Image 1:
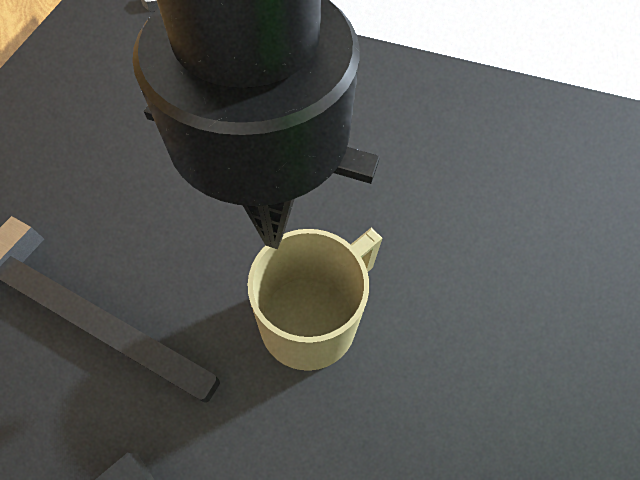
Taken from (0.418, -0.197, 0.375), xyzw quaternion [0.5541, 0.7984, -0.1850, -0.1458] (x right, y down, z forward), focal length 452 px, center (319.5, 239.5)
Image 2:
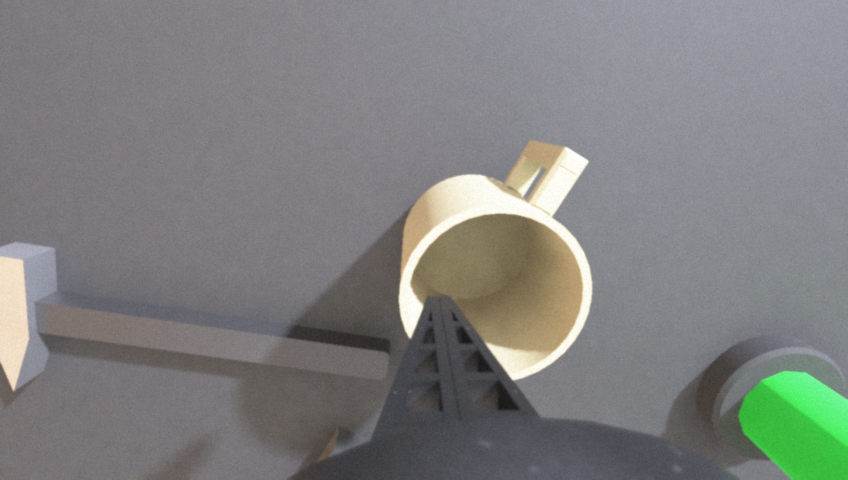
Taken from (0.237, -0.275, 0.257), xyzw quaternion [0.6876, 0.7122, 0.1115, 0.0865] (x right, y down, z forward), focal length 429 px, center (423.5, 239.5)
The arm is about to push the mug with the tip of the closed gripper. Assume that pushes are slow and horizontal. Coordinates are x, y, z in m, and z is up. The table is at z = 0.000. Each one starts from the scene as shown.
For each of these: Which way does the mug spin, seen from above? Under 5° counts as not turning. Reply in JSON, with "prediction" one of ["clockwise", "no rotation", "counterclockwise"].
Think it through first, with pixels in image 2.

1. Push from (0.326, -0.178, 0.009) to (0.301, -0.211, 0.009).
Center of mass: (483, 251)
Path: (562, 271) to (513, 230)
Looking along the push, its line passes 0.017 m right of the center of mass.
Pushing on the right turns it counterclockwise.
Answer: {"prediction": "counterclockwise"}

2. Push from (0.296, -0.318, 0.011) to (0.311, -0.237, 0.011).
Center of mass: (483, 251)
Path: (335, 218) to (471, 245)
Looking along the push, its line passes 0.006 m right of the center of mass.
Pushing on the right turns it counterclockwise.
Answer: {"prediction": "counterclockwise"}

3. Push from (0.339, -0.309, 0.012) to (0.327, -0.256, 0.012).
Center of mass: (483, 251)
Path: (349, 287) to (438, 271)
Looking along the push, its line passes 0.017 m right of the center of mass.
Pushing on the right turns it counterclockwise.
Answer: {"prediction": "counterclockwise"}
